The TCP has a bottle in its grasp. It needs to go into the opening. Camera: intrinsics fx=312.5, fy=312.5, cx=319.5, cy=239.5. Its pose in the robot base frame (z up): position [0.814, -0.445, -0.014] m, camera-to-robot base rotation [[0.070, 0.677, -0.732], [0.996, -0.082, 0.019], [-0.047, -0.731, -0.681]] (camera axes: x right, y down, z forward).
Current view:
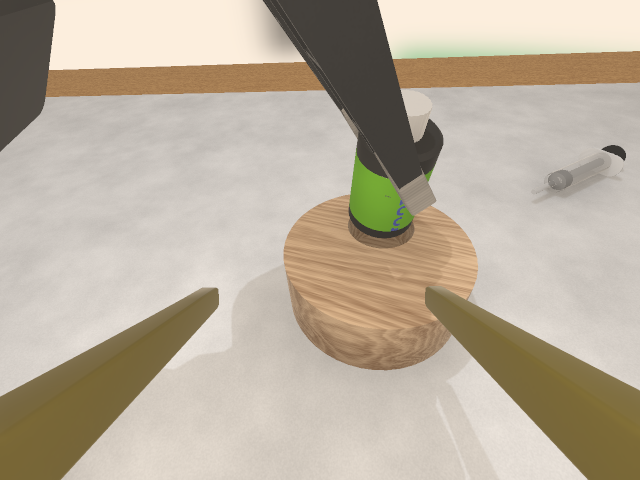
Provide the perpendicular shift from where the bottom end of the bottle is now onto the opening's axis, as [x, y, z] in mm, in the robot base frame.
[4.7, -0.2, 0.0]
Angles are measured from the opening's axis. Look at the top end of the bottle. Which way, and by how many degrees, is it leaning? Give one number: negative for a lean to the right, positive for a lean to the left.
-6°
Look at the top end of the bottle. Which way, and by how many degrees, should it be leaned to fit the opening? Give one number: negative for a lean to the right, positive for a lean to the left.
+6°
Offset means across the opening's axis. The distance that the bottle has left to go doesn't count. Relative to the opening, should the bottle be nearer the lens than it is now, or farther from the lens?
Nearer
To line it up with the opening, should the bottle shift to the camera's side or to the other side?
the camera's side
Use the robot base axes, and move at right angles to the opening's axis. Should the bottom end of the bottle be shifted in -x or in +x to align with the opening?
+x
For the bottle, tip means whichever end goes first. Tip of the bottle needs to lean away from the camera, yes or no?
No
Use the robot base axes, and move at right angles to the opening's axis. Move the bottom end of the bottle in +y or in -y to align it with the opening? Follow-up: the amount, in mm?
0.2 mm -y
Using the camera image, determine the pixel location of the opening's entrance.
(380, 225)
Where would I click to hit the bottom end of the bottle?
(379, 214)
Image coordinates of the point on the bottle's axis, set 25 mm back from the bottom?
(388, 180)
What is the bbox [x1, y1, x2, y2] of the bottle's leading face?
[352, 194, 407, 237]
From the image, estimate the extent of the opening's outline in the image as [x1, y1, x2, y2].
[348, 205, 414, 248]
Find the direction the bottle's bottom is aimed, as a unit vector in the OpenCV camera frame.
[-0.01, 0.57, 0.82]
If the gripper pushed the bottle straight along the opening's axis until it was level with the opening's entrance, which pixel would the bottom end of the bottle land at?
(379, 220)
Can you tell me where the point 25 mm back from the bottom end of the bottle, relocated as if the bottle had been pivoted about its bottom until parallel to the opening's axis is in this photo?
(384, 173)
